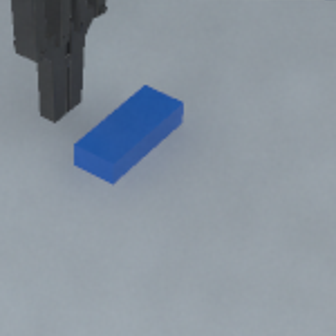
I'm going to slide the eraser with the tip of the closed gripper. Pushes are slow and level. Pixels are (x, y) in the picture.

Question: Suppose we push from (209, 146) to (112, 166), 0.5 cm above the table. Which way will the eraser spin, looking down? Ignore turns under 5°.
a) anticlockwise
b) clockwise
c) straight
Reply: b
